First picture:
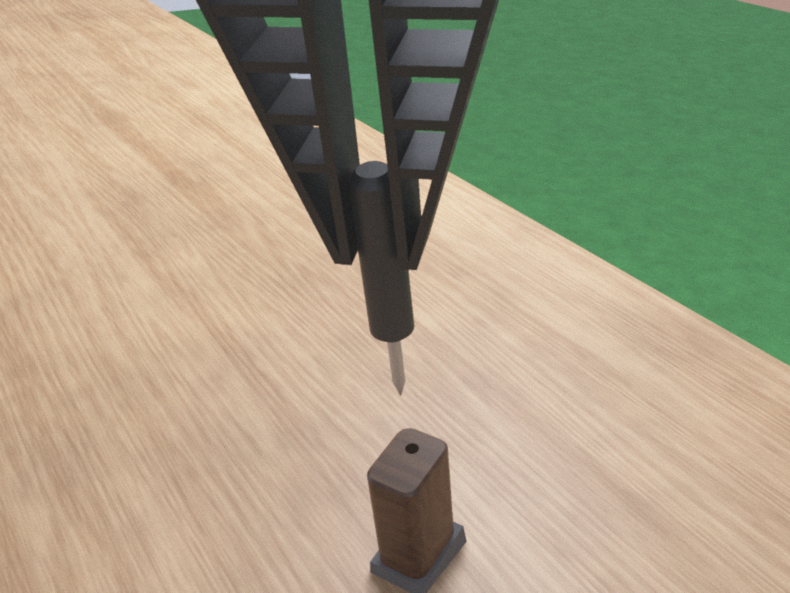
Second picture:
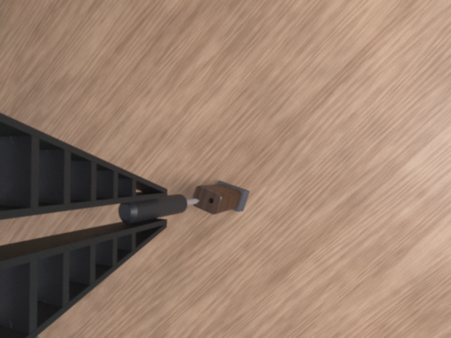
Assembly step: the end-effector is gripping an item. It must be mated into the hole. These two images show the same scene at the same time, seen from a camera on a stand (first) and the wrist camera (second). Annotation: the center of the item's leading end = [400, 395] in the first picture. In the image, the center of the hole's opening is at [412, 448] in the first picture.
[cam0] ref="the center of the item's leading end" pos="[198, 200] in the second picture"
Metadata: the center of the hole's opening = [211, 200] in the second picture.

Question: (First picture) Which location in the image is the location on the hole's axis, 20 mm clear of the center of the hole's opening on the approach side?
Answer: [406, 396]
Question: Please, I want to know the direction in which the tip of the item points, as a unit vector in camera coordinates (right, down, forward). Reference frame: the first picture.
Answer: [0.09, 0.77, 0.63]
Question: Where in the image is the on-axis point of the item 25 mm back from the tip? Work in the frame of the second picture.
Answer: [177, 203]
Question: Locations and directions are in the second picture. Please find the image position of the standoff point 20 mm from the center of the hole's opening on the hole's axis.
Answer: [196, 203]
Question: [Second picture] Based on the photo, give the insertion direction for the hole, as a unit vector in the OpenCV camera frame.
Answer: [0.41, 0.01, 0.91]
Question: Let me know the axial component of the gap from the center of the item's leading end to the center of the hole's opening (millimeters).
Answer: 19.3 mm
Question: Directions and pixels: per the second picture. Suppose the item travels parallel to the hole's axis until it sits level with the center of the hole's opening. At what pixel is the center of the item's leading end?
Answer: [212, 198]
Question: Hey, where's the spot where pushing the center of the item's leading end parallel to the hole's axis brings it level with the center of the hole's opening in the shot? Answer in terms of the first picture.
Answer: [406, 444]
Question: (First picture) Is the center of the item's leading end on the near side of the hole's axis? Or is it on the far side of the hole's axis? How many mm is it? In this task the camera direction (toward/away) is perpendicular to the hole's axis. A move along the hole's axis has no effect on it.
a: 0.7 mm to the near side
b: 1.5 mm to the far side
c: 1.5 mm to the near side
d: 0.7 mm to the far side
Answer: b
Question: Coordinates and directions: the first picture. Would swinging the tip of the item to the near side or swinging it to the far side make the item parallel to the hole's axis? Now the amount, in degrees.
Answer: 0°
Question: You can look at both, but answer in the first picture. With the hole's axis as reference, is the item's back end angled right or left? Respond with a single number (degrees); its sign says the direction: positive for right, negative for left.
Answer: -1
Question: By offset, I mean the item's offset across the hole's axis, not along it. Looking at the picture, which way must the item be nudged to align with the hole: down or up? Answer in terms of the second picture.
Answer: Down
